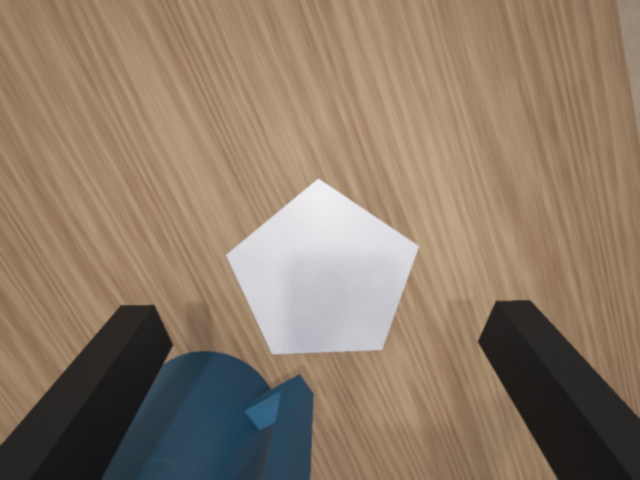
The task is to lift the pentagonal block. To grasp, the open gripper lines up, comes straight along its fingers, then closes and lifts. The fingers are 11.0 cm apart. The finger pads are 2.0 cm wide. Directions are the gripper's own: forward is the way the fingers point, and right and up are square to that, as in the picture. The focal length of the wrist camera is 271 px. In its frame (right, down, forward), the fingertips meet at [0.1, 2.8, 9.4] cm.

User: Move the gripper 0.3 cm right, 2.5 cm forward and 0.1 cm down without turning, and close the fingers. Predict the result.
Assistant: It slips out of the fingers as they lift.

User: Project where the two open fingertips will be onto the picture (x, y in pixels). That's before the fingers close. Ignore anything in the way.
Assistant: [202, 276] and [459, 273]

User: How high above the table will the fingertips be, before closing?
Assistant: 1.5 cm
